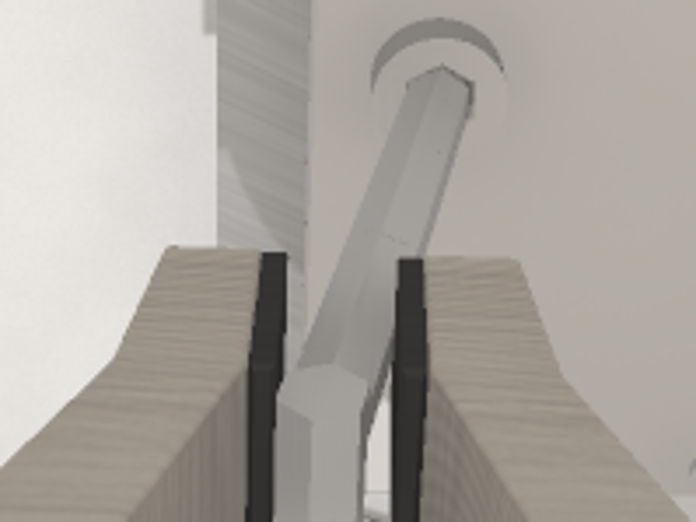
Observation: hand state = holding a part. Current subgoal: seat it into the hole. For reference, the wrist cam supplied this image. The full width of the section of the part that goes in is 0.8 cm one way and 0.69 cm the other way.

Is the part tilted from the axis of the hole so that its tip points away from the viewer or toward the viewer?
Away
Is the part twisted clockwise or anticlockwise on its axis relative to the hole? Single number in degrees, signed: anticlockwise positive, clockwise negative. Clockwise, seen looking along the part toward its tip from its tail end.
0
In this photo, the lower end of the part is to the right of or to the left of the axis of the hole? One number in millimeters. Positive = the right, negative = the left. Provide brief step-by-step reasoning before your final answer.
Tip at [439, 98], hole at [440, 101]
Gap along the axis ≈ 0.8 mm
Pushed straight in, it lands at [438, 95]
Its miss has a component of 0.5 px to the left
Scale that way ≈ 8.59 px/mm
Offset = 0.5 / 8.59 = 0.1 mm
Answer: -0.1
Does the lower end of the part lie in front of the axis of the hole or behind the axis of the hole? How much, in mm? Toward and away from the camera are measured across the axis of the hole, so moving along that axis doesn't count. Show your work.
Tip at [439, 98], hole at [440, 101]
Gap along the axis ≈ 0.8 mm
Pushed straight in, it lands at [438, 95]
Its miss has a component of 5.6 px toward the viewer
Scale that way ≈ 7.75 px/mm
Offset = 5.6 / 7.75 = 0.7 mm
Answer: In front, 0.7 mm
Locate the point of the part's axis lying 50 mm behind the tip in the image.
[356, 332]
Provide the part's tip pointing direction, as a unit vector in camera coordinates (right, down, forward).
[0.16, -0.43, 0.89]
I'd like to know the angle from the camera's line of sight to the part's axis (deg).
26°
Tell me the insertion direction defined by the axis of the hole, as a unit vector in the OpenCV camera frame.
[-0.04, -0.44, 0.90]
